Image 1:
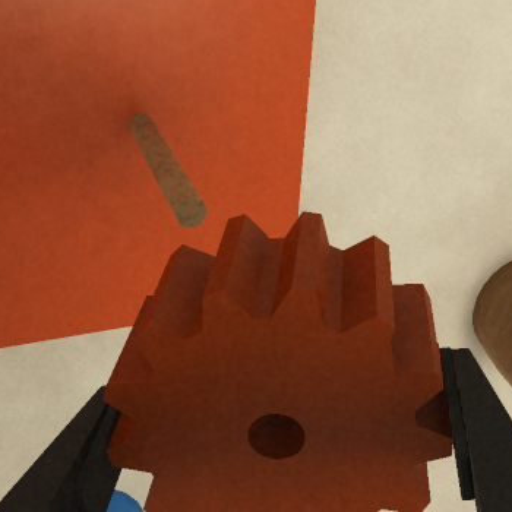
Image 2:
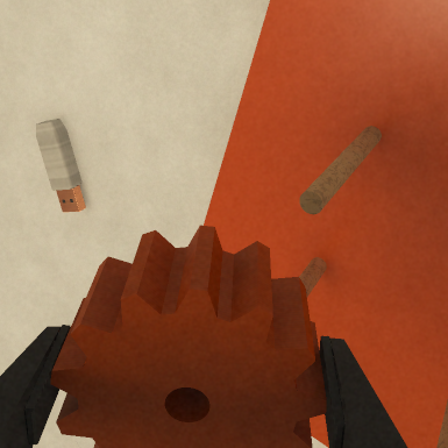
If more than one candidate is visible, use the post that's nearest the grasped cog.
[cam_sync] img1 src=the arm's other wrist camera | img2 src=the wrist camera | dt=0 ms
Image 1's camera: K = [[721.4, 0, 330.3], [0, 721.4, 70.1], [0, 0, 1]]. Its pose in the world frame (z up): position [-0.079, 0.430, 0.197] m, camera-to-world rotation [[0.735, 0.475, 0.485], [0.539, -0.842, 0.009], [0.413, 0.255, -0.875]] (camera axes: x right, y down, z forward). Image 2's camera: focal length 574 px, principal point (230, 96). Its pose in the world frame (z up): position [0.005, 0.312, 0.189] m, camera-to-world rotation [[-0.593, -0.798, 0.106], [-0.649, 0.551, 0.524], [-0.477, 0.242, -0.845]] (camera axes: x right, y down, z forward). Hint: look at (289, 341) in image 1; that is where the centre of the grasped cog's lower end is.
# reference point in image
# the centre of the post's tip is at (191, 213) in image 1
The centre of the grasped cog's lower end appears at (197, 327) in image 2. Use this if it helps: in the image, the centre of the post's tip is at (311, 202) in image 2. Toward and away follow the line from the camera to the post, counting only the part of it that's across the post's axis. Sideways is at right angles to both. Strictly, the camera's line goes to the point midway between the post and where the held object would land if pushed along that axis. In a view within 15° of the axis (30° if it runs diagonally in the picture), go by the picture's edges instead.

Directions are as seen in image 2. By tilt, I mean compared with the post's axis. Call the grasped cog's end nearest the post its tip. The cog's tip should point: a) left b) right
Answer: b
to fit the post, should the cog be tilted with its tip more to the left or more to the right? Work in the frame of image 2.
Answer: right
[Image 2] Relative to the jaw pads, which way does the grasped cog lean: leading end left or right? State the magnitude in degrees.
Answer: 0 degrees
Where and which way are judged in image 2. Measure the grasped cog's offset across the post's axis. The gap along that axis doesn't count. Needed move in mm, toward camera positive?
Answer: 4.0 mm
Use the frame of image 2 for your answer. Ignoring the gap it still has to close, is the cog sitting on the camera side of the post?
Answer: No
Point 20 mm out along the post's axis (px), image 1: (218, 260)
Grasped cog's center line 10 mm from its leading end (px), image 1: (282, 392)
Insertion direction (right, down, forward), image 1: [-0.41, -0.25, 0.87]
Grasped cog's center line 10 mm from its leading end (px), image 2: (192, 369)
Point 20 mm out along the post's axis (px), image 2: (279, 237)
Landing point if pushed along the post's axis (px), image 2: (301, 211)
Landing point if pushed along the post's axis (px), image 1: (199, 196)
